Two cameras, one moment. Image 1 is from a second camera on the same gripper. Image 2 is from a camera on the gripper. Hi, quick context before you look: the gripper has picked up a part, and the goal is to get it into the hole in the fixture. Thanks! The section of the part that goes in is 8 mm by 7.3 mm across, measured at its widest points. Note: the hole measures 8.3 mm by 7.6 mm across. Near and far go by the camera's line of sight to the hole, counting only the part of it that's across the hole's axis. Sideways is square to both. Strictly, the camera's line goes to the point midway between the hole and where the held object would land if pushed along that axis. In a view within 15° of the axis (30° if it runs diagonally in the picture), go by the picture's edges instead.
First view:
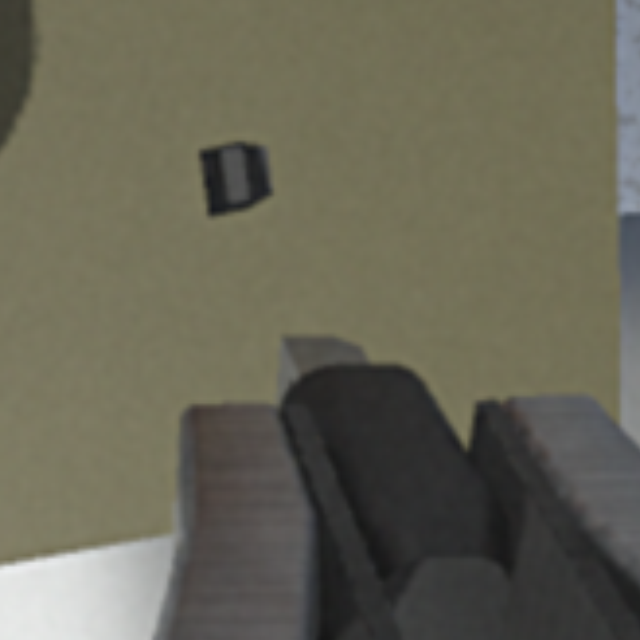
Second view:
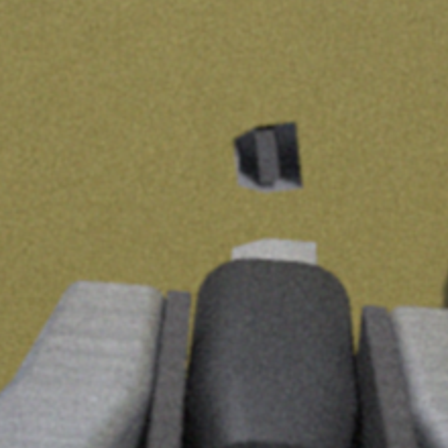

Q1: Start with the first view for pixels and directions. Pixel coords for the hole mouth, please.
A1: [236, 177]
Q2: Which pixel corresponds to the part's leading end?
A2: [317, 374]
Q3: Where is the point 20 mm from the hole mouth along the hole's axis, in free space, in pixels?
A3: [268, 248]
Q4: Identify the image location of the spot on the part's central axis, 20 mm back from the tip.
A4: [373, 485]
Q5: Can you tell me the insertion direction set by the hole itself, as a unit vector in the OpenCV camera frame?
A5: [0.00, -0.51, 0.86]
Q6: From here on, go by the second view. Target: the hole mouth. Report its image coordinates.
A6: [267, 158]
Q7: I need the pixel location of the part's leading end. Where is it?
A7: [270, 279]
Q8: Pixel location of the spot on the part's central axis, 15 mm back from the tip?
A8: [269, 352]
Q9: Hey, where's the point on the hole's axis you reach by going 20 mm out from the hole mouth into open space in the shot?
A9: [270, 217]
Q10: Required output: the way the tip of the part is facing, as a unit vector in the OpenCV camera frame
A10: [0.07, -0.35, 0.93]
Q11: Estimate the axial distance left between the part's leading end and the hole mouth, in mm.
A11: 43
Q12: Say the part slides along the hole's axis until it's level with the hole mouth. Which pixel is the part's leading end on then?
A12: [265, 138]
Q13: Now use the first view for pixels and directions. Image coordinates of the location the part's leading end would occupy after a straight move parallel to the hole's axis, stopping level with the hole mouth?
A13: [239, 198]
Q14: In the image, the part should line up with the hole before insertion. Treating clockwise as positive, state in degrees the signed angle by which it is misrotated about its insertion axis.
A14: +11°
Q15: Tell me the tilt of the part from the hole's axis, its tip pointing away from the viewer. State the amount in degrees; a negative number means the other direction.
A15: 0
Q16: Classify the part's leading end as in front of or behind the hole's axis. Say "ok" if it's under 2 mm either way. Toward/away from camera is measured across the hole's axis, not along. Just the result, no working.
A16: behind
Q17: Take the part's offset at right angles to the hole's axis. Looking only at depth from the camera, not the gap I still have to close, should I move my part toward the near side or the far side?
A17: Toward the near side.
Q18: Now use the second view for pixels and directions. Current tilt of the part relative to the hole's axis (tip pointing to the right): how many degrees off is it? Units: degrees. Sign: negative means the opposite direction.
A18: +1
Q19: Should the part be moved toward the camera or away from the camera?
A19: away from the camera
